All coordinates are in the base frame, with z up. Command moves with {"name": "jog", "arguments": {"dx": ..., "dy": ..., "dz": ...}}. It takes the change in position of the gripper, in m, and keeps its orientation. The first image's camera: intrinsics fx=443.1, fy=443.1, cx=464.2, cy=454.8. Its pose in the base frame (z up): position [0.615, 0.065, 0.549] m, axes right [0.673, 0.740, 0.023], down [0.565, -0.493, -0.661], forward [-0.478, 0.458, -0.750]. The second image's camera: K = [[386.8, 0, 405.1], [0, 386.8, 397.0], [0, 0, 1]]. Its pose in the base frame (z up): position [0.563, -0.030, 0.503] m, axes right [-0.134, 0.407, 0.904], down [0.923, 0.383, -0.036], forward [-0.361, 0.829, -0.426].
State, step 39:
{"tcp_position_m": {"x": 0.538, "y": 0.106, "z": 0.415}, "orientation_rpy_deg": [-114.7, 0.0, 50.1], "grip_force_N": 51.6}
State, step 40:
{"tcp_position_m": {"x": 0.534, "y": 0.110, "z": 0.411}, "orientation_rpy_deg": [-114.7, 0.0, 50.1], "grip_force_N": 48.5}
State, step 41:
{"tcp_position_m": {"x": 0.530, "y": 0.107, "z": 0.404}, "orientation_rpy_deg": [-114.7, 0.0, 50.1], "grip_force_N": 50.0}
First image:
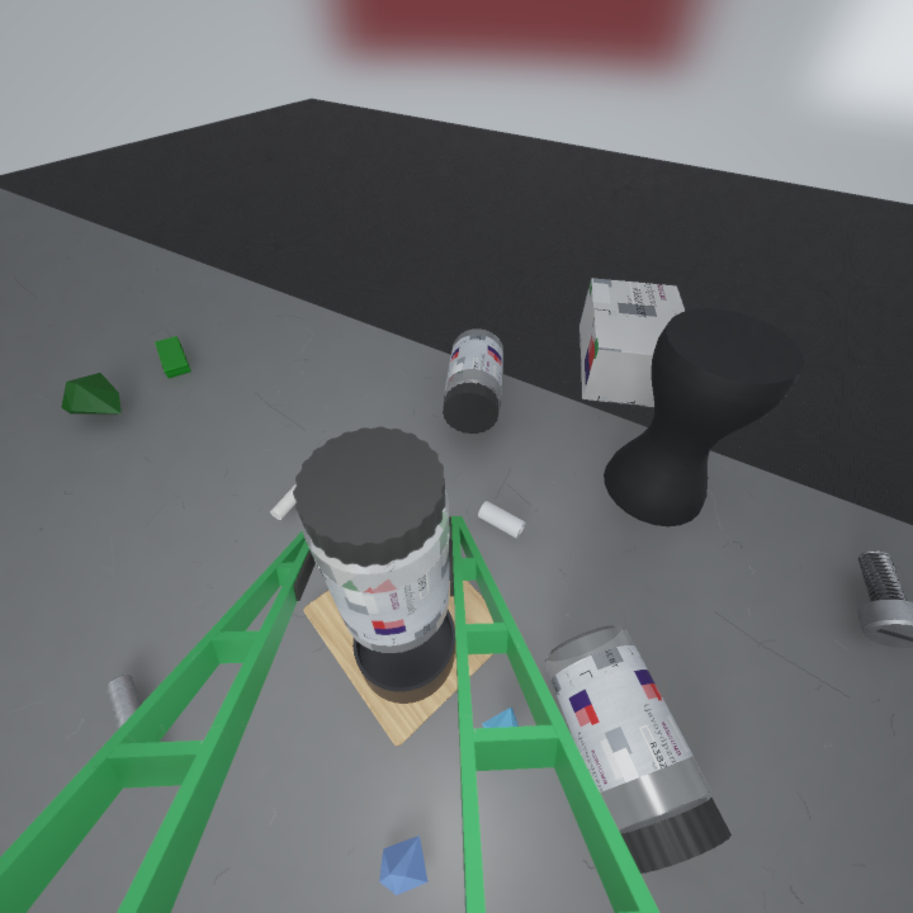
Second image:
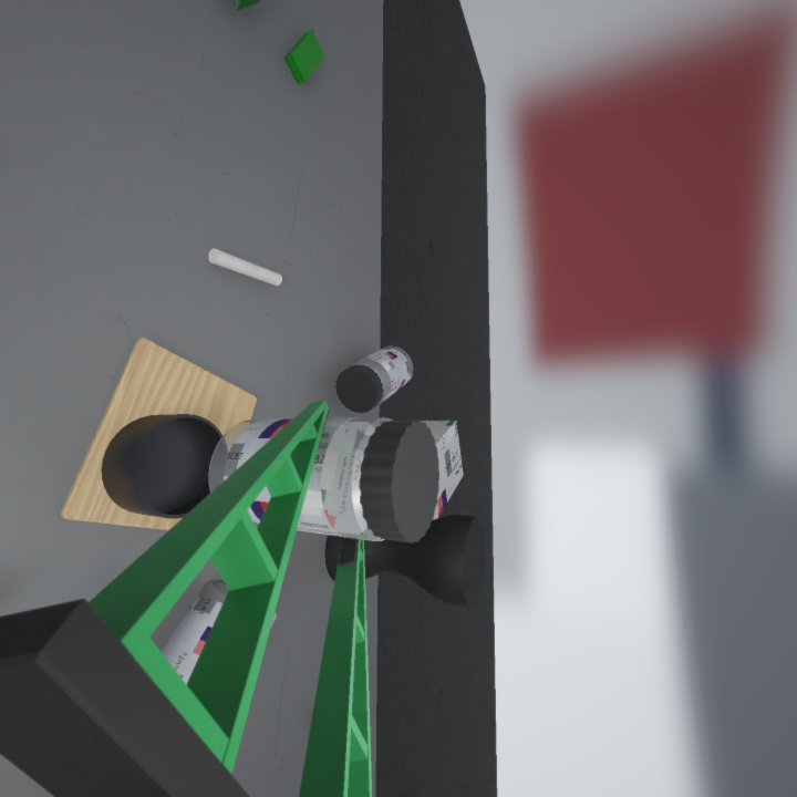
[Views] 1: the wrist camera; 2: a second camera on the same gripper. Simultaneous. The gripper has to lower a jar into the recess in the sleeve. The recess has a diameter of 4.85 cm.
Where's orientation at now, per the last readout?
[-114.7, 0.0, 50.1]
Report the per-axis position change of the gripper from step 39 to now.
{"x": -0.008, "y": 0.001, "z": -0.011}
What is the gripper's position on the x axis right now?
0.530 m
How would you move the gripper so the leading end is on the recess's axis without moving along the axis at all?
{"name": "jog", "arguments": {"dx": 0.000, "dy": 0.000, "dz": 0.000}}
